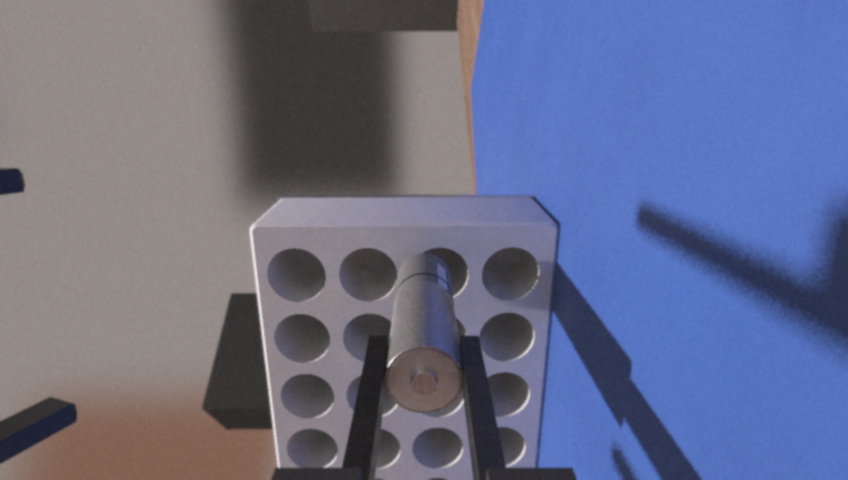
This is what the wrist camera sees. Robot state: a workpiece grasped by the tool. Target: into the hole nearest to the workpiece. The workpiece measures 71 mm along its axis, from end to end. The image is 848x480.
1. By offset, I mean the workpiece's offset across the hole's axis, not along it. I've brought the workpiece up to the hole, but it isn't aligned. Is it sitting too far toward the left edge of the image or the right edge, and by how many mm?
The left edge, 6 mm
